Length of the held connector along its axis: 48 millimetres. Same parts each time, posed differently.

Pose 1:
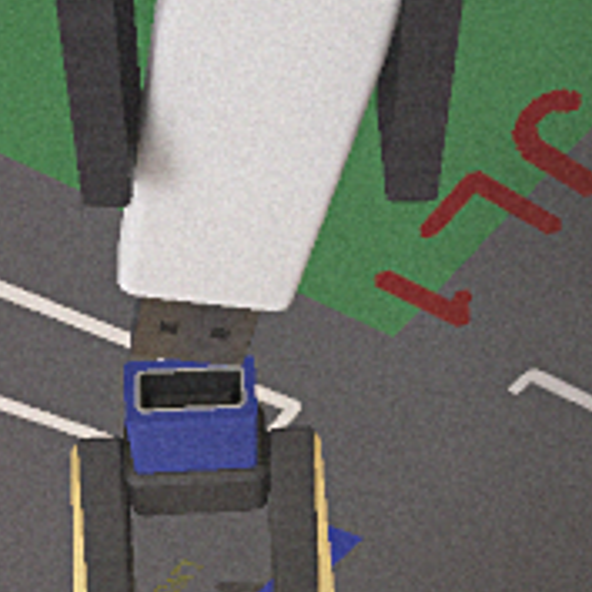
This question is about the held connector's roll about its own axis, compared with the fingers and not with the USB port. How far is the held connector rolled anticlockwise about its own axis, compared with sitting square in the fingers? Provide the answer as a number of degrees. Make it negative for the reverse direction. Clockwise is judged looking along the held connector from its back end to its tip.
0.1
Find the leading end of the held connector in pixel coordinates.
[186, 344]
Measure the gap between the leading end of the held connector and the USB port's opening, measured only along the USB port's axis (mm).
19.2

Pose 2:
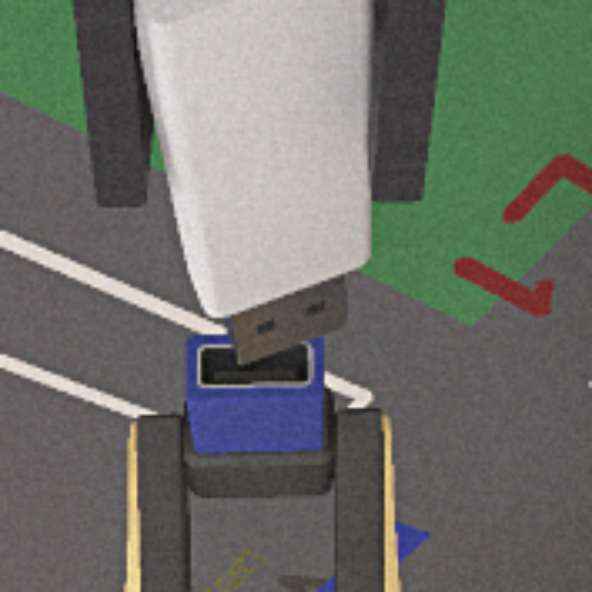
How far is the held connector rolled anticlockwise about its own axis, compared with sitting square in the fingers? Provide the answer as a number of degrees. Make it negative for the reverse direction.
19.7
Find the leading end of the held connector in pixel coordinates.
[285, 330]
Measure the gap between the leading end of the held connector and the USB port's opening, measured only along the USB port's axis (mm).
11.9

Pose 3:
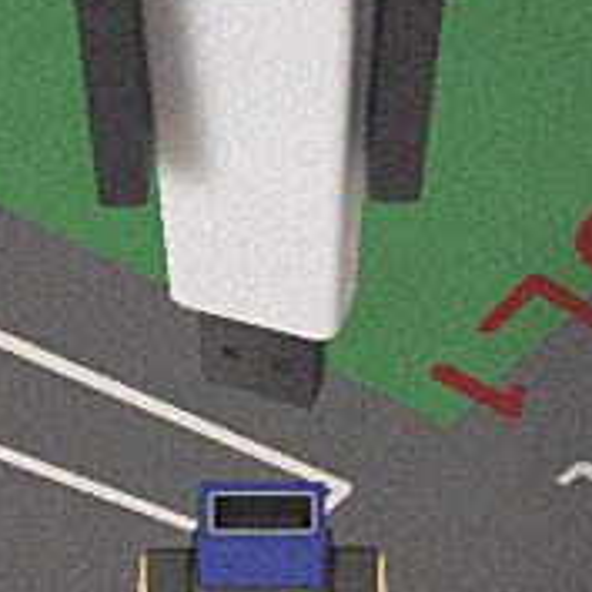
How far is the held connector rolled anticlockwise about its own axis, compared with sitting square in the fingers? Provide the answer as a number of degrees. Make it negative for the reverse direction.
-20.3
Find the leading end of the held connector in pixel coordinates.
[264, 380]
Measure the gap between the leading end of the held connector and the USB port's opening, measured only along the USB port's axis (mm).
27.0

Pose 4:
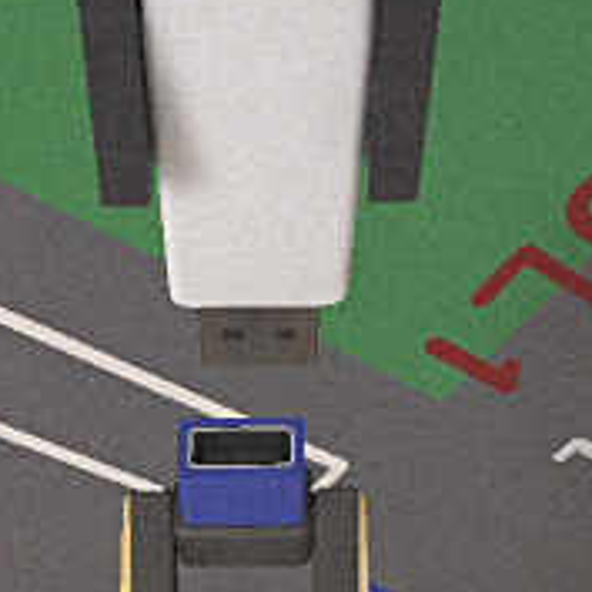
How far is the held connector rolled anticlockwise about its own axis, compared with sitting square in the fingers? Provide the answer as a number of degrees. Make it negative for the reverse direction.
0.0
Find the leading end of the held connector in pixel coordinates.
[258, 348]
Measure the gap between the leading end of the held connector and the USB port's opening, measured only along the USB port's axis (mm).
25.8
